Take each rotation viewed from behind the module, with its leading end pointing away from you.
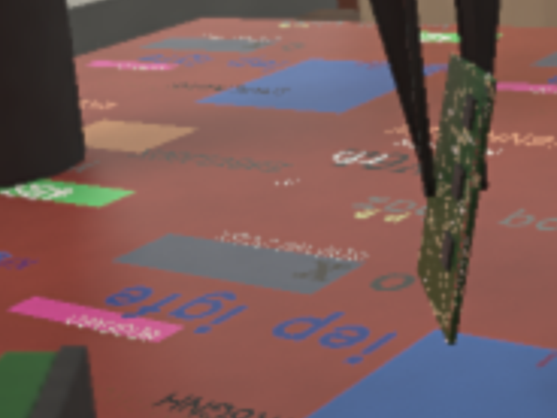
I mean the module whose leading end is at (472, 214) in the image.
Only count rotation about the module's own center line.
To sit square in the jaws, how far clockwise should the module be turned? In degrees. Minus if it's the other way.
+15
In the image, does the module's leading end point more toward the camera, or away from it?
Toward
